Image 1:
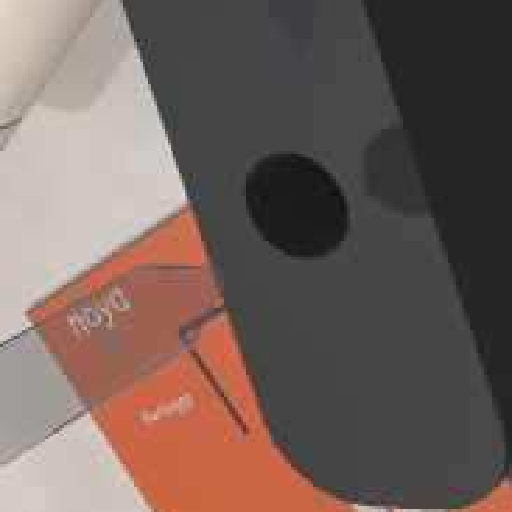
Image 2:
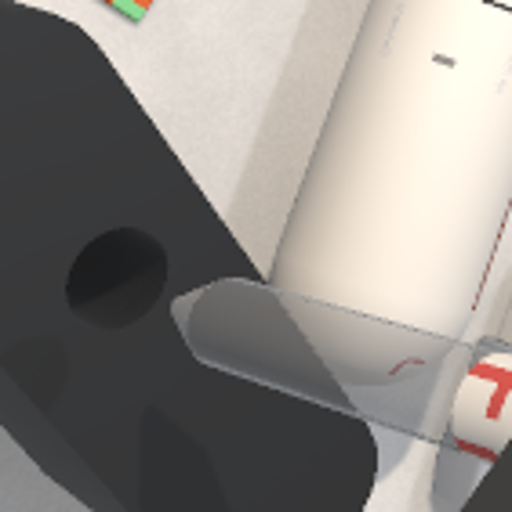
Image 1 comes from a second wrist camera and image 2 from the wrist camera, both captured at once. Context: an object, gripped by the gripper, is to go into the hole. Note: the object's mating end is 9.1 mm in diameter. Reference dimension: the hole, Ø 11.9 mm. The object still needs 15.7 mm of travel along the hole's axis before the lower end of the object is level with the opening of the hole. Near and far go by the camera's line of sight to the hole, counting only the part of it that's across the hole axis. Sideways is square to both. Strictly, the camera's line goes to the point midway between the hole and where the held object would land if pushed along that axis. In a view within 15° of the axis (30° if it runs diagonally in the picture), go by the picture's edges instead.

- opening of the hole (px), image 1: (295, 205)
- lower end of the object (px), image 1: (215, 276)
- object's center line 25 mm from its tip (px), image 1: (35, 383)
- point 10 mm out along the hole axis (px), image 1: (242, 240)
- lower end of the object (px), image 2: (179, 307)
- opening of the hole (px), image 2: (118, 278)
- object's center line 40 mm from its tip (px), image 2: (437, 389)
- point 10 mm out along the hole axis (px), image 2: (161, 302)
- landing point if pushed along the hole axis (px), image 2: (110, 269)
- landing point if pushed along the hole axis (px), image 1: (300, 219)
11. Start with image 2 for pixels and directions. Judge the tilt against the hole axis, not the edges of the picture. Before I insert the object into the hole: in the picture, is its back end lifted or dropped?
Lifted
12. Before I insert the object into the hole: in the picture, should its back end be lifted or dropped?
Dropped
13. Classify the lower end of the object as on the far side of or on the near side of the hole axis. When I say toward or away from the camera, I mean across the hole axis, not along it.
near side
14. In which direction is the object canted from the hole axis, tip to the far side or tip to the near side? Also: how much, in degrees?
near side, 2 degrees
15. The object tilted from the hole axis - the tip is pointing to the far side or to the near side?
near side
